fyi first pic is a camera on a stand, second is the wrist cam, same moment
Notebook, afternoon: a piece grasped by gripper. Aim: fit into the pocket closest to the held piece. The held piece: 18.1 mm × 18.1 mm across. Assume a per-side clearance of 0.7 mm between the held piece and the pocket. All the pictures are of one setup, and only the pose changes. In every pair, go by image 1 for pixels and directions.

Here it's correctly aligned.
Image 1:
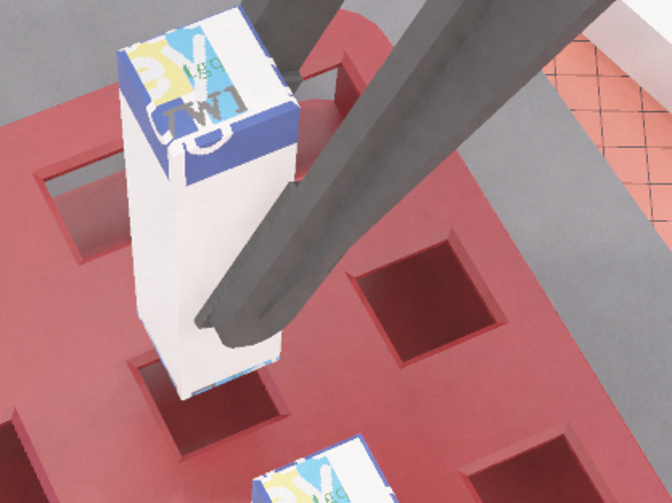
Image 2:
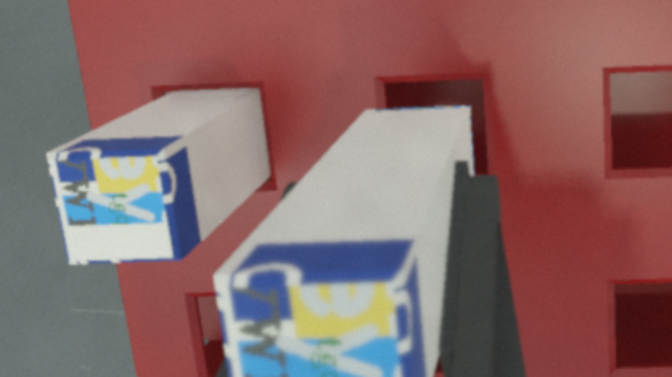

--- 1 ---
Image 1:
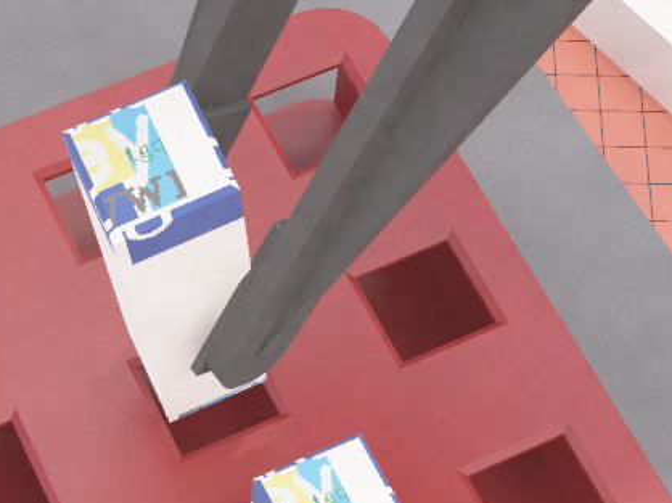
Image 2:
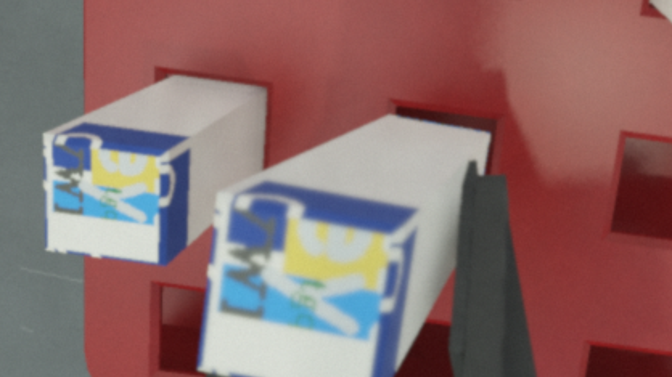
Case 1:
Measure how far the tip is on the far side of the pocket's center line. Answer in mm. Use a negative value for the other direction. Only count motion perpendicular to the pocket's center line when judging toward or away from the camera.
-1
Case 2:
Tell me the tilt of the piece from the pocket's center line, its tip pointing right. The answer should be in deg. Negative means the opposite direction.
4.6
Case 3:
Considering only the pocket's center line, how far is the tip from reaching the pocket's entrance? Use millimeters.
13 mm

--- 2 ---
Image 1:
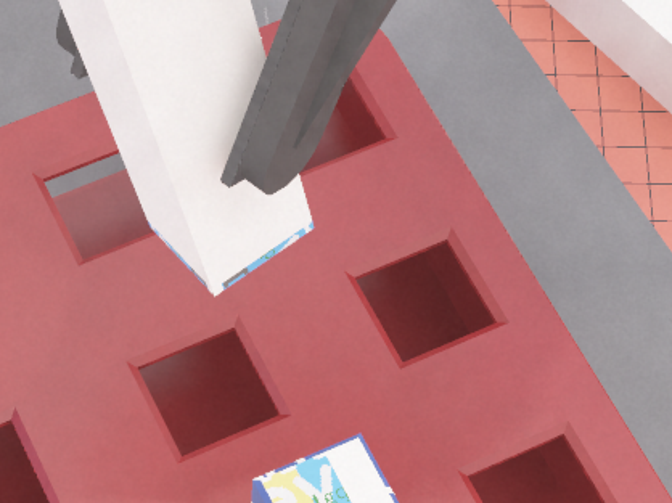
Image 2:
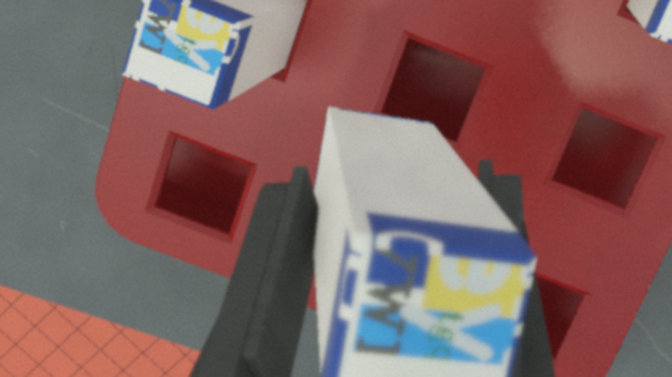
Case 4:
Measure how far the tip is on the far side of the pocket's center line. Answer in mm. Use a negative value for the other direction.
-1
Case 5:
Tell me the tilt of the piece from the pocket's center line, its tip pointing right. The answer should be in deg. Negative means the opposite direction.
13.3
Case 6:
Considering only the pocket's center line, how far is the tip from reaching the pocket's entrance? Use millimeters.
56 mm

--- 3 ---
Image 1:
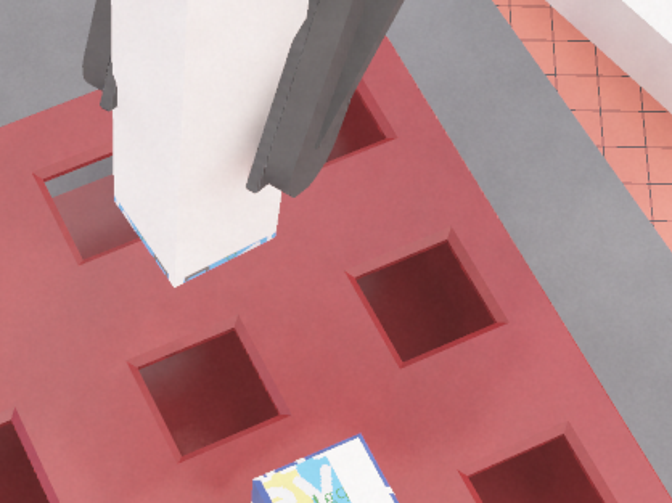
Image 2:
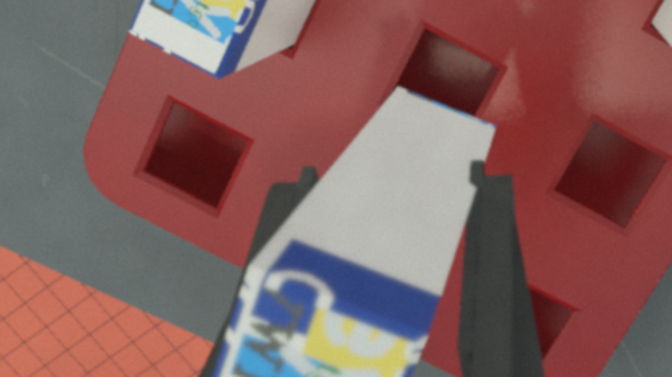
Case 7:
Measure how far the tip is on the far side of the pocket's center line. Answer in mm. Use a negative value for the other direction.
4
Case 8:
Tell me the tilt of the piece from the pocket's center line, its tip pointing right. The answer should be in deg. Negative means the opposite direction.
-2.5
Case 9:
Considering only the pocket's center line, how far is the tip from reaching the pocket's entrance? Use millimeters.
50 mm

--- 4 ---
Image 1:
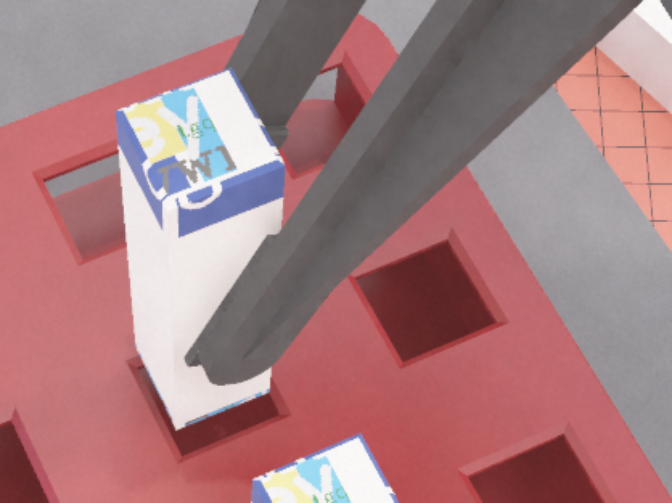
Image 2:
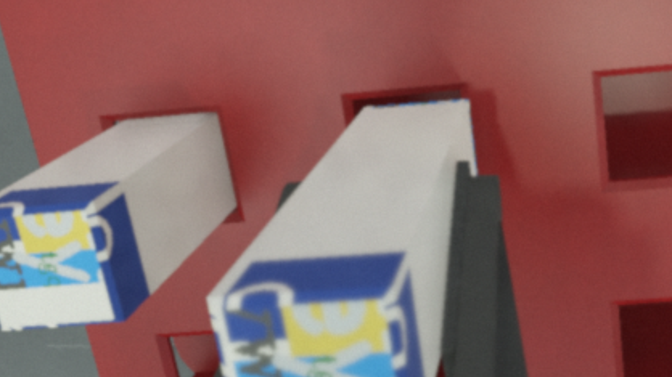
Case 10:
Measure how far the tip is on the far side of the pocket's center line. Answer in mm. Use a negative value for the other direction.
2
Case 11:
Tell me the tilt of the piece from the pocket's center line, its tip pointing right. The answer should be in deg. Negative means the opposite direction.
0.0
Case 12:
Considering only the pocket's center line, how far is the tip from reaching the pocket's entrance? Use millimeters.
2 mm

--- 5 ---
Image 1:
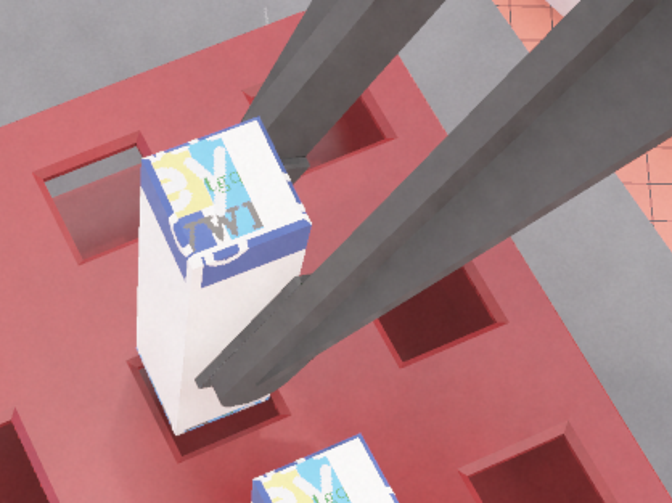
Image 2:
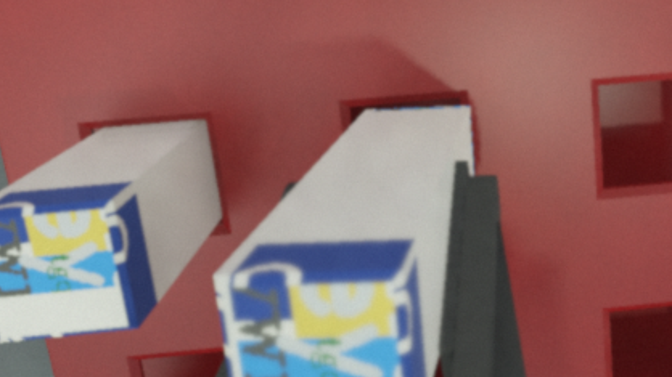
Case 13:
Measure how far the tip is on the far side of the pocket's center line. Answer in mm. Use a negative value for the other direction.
2
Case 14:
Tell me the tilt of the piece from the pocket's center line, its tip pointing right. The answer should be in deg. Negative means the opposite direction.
-2.9
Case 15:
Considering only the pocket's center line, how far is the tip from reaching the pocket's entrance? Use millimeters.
1 mm
